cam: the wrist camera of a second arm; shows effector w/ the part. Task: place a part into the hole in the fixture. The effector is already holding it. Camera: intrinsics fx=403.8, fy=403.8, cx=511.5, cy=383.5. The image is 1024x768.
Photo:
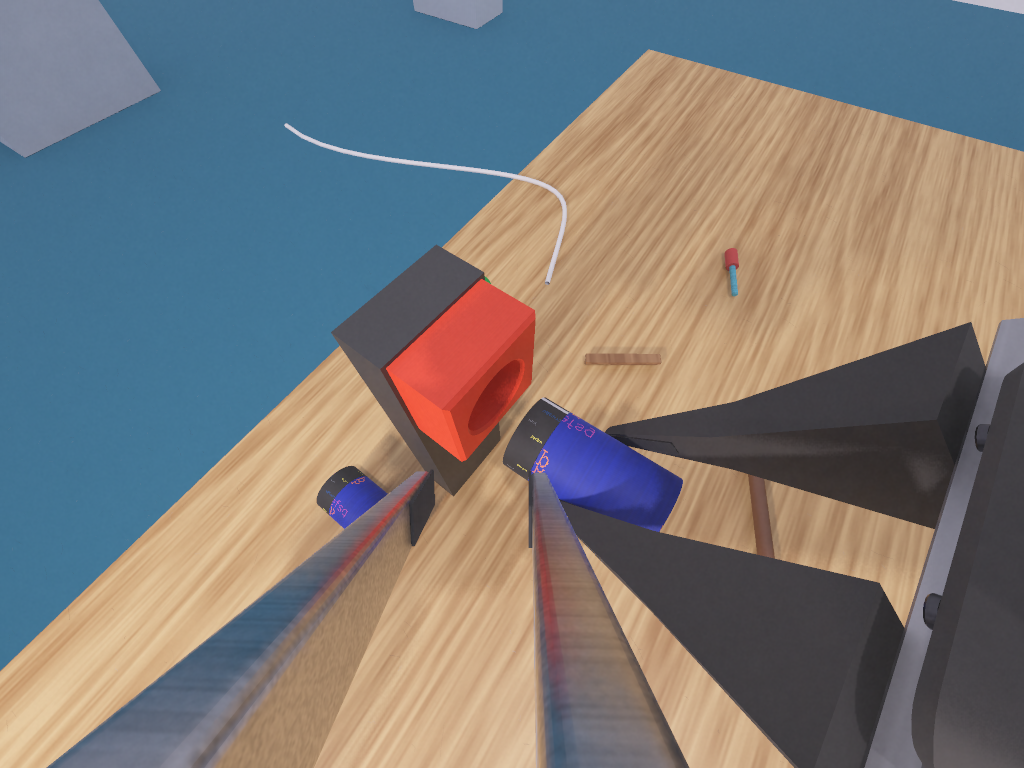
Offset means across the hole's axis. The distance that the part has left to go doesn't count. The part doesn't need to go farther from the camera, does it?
No, it doesn't.
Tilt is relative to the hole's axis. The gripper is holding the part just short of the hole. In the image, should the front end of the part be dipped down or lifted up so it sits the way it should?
up
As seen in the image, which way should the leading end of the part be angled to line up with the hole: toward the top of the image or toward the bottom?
top
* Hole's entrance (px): [497, 397]
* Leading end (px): [525, 430]
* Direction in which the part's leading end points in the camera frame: [-0.82, -0.49, 0.30]
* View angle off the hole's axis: 72°
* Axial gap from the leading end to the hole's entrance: 14.0 mm
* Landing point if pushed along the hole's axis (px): [498, 412]
